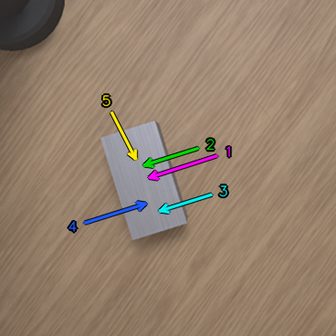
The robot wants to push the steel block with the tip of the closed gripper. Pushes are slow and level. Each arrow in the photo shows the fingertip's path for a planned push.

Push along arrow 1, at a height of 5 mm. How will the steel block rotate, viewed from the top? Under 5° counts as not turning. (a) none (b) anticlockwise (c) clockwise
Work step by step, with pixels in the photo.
The push goes from (216, 156) to (149, 177).
In the photo, it goes mostly left.
The center of mass is at (146, 178).
The push's line passes through the center of mass.
Pushing left, through the center of mass, slides it with almost no turn.
Answer: a
